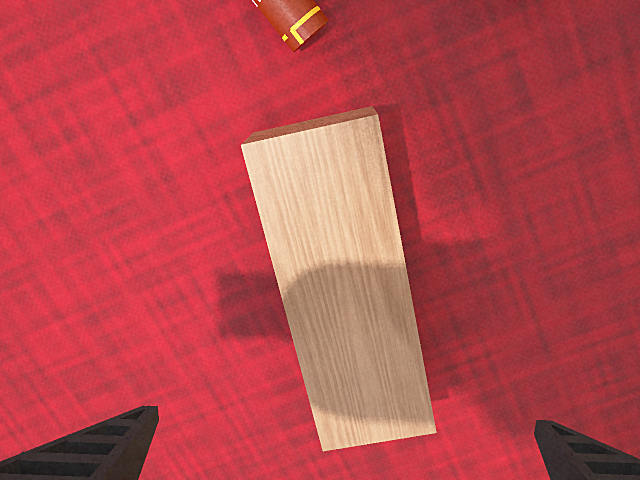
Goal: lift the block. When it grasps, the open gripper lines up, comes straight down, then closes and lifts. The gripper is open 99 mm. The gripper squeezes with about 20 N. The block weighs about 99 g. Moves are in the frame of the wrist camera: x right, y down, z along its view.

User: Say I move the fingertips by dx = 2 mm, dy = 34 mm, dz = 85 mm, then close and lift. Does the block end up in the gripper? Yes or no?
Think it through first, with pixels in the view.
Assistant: Open fingertips: [222, 428] and [458, 437]
Their height above the table: 17 mm
Way in: clear.
The fingers overlap it by 12 mm from their tips.
They meet a corner or a slope.
That's too steep for friction to hold.
Answer: No
